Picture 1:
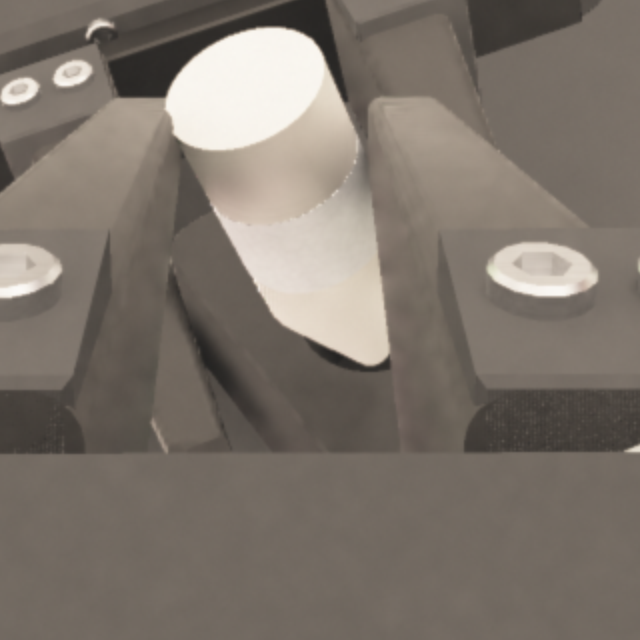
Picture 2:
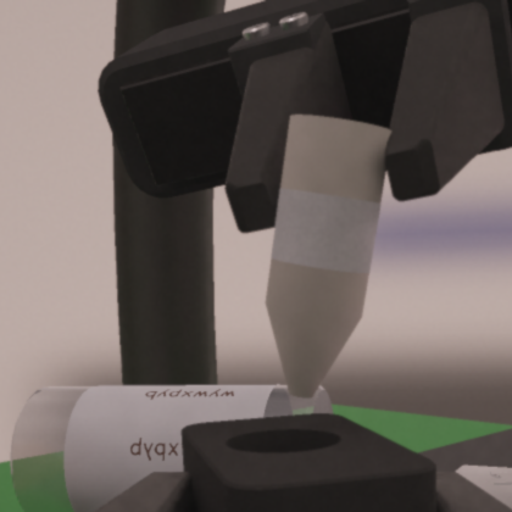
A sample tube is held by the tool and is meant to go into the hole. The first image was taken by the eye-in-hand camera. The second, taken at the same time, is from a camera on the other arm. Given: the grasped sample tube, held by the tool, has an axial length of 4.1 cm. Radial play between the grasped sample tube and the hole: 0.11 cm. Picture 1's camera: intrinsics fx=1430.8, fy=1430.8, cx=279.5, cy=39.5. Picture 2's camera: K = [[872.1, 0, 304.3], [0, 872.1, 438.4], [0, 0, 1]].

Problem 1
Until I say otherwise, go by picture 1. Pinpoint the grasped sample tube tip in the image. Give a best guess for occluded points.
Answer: (373, 350)
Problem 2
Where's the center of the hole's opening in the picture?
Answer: (372, 308)
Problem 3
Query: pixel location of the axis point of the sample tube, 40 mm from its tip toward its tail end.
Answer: (249, 97)
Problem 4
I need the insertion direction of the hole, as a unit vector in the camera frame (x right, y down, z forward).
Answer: [0.14, 0.74, 0.65]
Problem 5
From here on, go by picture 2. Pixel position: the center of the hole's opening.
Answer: (283, 440)
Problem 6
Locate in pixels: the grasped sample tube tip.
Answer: (300, 395)
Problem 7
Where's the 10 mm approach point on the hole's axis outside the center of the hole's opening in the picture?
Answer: (280, 374)
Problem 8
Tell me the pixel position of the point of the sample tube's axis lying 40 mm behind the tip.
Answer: (339, 134)
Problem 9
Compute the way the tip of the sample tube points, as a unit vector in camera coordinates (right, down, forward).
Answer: [-0.15, 0.96, 0.25]
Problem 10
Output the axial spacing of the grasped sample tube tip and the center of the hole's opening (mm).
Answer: 5.4 mm
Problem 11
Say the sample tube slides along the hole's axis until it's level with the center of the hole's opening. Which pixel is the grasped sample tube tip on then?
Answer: (302, 428)
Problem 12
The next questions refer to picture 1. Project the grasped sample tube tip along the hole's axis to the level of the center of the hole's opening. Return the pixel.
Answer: (377, 379)
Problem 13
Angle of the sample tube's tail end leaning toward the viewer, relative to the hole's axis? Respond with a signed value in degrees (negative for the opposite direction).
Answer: -1
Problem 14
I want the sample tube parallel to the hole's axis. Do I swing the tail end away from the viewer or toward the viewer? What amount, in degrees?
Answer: toward, 1 deg
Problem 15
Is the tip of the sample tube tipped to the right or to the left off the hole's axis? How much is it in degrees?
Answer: right, 11 deg
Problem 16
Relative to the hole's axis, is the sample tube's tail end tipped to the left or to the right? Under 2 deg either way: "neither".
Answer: left
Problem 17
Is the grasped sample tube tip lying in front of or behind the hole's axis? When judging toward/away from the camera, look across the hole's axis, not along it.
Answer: in front
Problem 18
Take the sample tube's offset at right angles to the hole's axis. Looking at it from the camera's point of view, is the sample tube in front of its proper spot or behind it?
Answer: front
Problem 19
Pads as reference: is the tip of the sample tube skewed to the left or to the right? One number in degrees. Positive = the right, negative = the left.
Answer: 19
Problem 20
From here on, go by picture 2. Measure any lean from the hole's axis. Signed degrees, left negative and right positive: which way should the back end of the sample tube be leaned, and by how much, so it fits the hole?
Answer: -10°
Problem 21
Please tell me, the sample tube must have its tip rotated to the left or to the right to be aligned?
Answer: To the right.
